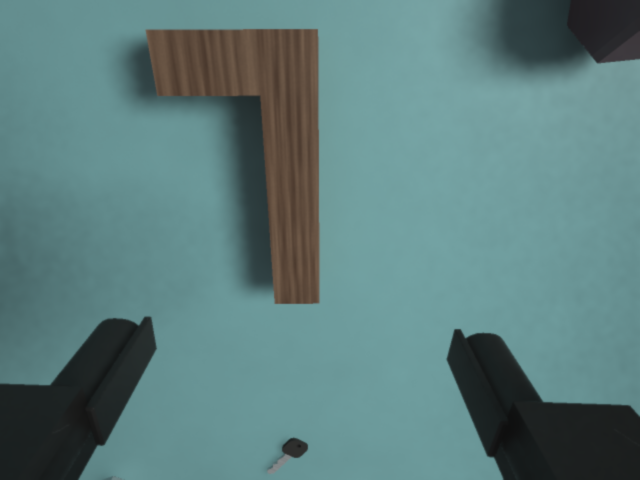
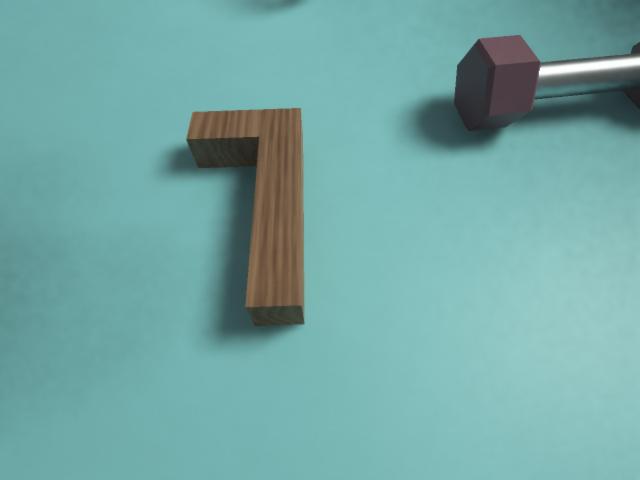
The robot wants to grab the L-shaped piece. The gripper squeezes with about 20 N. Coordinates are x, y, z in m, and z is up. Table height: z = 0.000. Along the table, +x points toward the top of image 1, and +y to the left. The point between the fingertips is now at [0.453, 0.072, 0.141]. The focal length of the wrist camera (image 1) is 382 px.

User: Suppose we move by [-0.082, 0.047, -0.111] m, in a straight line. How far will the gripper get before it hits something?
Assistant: All the way

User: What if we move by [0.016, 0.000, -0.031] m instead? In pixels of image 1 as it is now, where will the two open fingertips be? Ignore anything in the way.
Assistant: [185, 216] and [424, 228]
